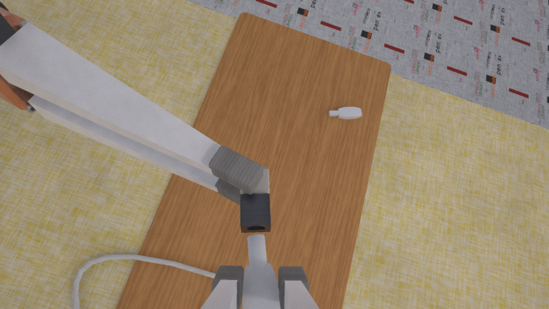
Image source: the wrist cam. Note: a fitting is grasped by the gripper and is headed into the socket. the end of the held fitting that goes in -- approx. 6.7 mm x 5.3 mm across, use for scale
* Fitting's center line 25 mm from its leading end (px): (261, 305)
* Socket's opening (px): (255, 228)
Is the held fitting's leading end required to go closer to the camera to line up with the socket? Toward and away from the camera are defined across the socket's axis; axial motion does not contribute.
Yes
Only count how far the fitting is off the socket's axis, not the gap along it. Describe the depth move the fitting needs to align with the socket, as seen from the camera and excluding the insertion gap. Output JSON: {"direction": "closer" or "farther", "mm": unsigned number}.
{"direction": "closer", "mm": 4.2}
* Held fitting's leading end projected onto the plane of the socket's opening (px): (255, 231)
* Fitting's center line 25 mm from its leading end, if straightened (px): (257, 306)
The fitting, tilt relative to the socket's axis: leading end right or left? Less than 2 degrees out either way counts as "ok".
Left
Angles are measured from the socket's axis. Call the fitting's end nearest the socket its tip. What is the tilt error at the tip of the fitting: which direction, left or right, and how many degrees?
Left, 3°
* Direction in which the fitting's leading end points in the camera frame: [-0.10, -0.89, 0.44]
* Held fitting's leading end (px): (255, 236)
